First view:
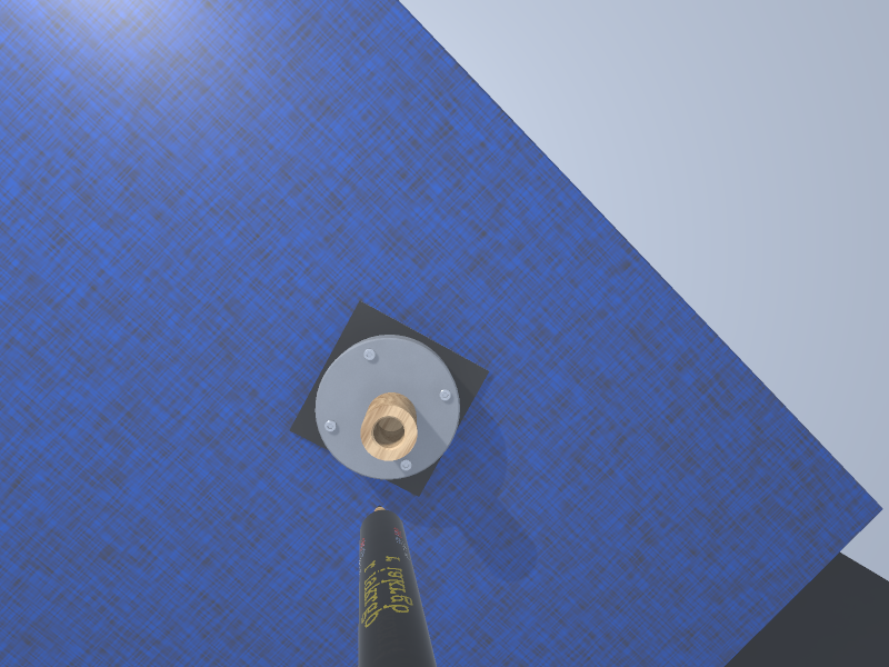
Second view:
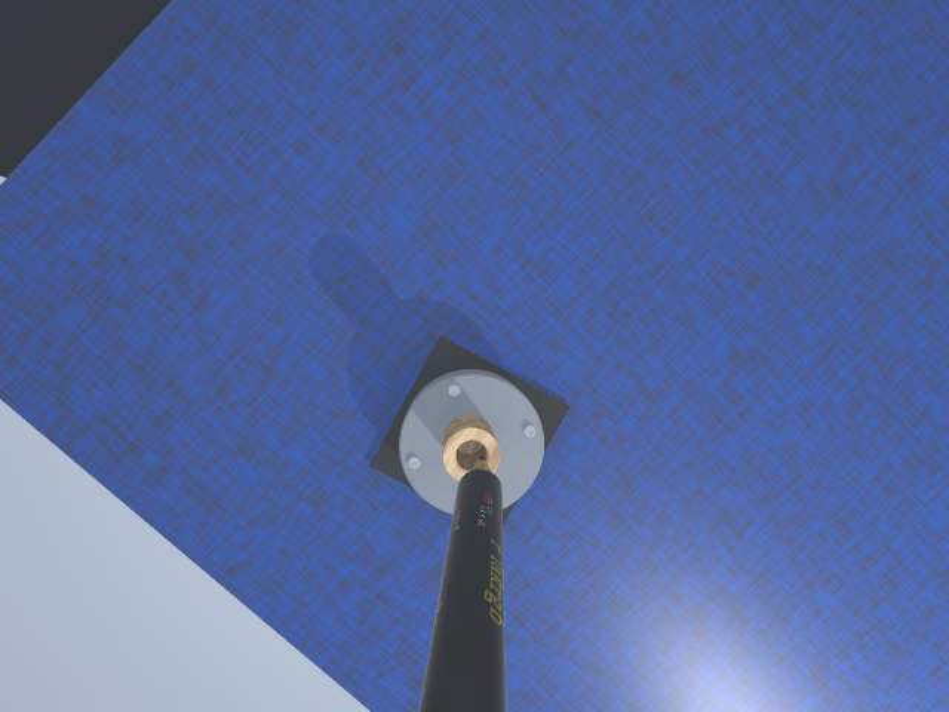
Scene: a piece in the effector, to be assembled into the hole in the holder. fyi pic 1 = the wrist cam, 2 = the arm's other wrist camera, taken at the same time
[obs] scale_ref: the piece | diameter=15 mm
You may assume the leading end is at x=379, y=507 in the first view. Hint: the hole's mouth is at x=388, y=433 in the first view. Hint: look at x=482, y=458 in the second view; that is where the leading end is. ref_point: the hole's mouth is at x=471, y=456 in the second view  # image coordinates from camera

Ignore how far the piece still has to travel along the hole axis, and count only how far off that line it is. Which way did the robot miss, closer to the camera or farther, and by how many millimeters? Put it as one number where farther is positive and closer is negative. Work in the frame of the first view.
+15 mm
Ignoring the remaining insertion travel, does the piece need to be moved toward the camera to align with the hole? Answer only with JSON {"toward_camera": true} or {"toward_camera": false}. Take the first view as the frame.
{"toward_camera": true}
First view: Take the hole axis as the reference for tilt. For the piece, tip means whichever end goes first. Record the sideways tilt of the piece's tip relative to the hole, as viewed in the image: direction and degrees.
Left, 5°
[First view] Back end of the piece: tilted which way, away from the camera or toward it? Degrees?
Toward the camera, 7°
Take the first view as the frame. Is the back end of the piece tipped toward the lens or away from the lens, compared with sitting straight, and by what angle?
Toward the lens, 7°
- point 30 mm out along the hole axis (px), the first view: x=385, y=452
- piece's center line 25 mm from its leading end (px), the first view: x=381, y=529
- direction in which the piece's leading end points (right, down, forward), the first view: [-0.15, 0.03, 0.99]
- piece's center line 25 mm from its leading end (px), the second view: x=480, y=487
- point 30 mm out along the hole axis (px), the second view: x=475, y=475
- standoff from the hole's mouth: 53 mm
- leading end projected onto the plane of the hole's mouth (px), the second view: x=474, y=426
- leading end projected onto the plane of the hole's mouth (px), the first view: x=386, y=461
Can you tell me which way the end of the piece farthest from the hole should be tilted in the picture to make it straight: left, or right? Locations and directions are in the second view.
Right
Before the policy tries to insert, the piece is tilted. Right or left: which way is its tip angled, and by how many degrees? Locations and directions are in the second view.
Right, 6 degrees
